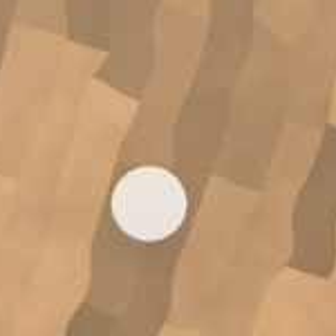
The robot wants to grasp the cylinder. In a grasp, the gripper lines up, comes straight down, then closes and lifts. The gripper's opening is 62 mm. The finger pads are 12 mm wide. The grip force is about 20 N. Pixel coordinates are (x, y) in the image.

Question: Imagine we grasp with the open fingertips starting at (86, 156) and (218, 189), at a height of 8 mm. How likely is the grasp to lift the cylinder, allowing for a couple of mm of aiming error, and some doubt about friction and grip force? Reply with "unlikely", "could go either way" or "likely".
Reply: could go either way
